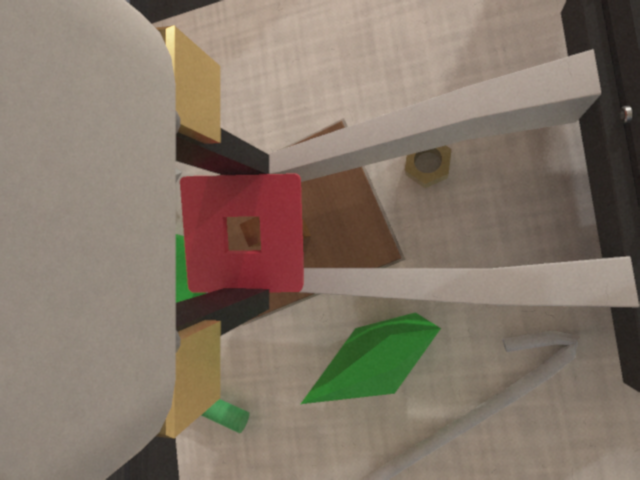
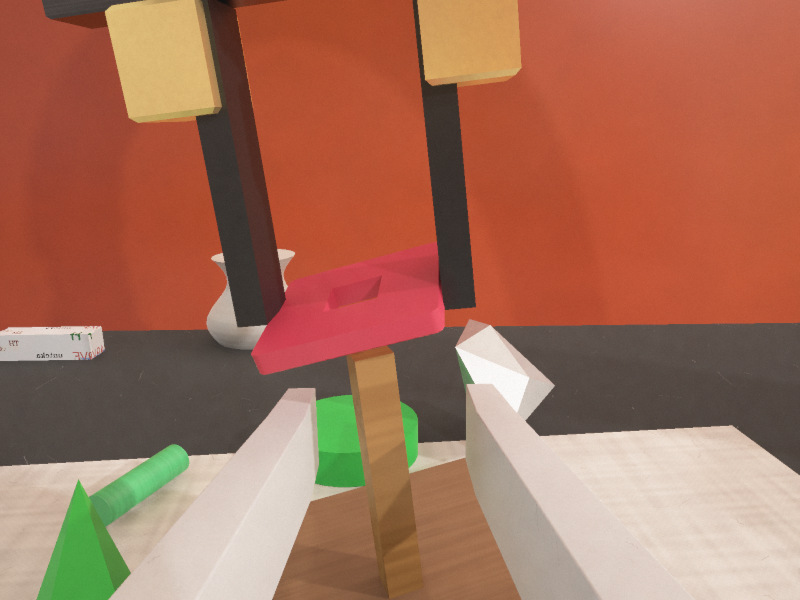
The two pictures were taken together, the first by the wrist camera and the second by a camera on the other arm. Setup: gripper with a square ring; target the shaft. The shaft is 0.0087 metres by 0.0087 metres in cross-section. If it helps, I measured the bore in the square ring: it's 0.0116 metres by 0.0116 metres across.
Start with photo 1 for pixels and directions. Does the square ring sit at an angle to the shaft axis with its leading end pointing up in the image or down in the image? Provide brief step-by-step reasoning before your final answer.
Leading end at (245,232)
10 mm back along its center line: (237,238)
If it were straight, that would be at (232,232)
The difference has a component of 5.7 px down in the image
At about 3.35 px/mm, that's 5.7 / 3.35 = 1.7 mm
Its back end leans asin(1.7 / 10) = 10° that way, so its leading end points up in the image
Answer: Up
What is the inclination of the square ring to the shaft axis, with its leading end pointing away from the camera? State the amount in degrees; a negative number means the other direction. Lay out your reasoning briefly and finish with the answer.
Leading end at (245,232)
10 mm back along its center line: (237,238)
If it were straight, that would be at (232,232)
The difference has a component of 4.6 px towards the camera
At about 3.13 px/mm, that's 4.6 / 3.13 = 1.5 mm
Its back end leans asin(1.5 / 10) = 9° that way, so its leading end points away from the camera
Answer: 9
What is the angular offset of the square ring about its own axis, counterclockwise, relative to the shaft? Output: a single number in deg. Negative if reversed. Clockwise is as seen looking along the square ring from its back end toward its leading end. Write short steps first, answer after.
Across its leading end, its midline runs from (242,174) to (248,288)
Matched to the shaft, that would run from (219,179) to (270,283)
So it's rolled about 23° clockwise
Answer: -23
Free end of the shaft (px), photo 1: (254,230)
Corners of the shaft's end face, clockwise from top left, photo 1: (239,224), (261,214), (270,237), (248,247)
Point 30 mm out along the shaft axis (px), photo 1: (215,230)
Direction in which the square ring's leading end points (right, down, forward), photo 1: [0.06, -0.17, 0.98]
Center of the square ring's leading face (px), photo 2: (360,311)
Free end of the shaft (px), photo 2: (369,351)
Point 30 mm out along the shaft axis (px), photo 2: (350,214)
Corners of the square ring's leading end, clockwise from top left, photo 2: (297,297), (443,258), (445,331), (258,377)
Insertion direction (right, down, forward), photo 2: [0.12, 0.95, 0.27]
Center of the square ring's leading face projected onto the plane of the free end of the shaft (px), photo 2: (366,351)
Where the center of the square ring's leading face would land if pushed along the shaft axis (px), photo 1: (255,232)
